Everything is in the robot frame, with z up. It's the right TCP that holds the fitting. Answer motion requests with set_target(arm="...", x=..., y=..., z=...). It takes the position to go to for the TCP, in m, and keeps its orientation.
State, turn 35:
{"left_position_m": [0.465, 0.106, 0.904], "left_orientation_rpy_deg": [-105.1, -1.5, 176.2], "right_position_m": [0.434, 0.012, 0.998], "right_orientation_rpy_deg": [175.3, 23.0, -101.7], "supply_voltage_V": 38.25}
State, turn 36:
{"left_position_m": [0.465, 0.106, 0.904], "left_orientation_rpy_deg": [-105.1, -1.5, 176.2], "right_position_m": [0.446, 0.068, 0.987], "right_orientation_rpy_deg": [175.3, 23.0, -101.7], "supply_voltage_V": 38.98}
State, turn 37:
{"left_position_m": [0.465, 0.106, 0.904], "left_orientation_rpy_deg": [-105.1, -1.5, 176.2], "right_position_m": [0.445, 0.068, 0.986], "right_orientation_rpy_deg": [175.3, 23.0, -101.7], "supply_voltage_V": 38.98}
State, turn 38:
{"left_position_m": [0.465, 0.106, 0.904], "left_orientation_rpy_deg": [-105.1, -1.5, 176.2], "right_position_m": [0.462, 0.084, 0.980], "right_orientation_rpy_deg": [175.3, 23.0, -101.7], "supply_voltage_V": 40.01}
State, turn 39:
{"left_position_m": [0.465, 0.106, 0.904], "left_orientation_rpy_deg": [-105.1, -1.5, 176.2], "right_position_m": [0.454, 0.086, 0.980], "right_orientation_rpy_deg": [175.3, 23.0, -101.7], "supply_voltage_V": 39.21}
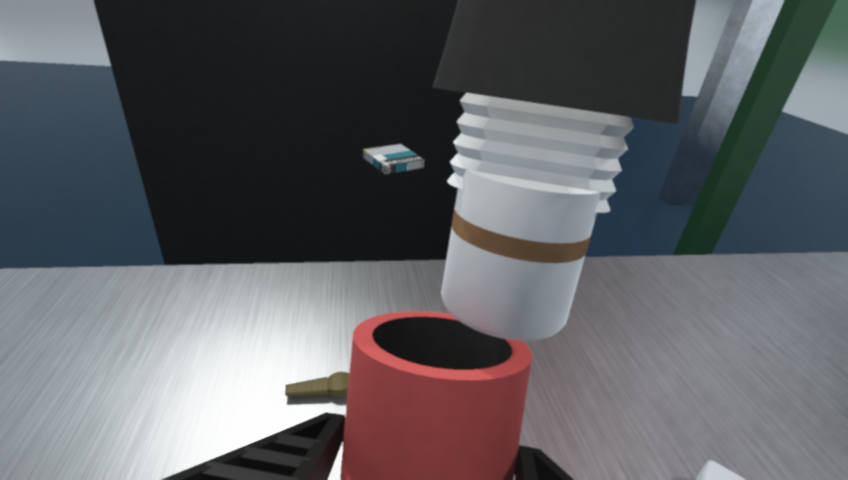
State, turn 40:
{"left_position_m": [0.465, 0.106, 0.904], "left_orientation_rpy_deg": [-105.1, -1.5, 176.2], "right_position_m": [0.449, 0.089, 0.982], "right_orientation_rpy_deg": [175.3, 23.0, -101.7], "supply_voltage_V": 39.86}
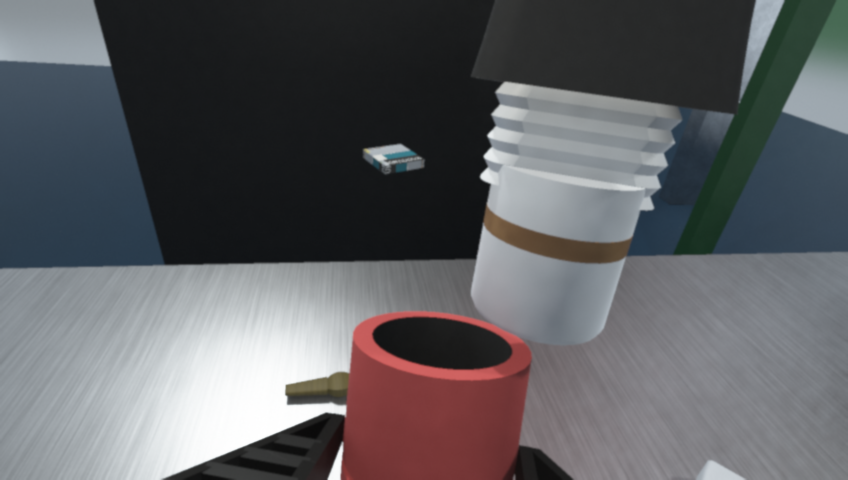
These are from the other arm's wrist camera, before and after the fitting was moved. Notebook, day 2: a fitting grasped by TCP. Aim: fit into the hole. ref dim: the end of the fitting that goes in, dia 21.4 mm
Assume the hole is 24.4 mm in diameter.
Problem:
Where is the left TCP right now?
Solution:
[0.465, 0.106, 0.904]

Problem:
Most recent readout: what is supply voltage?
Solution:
39.86 V

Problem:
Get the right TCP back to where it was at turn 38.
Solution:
set_target(arm="right", x=0.462, y=0.084, z=0.980)
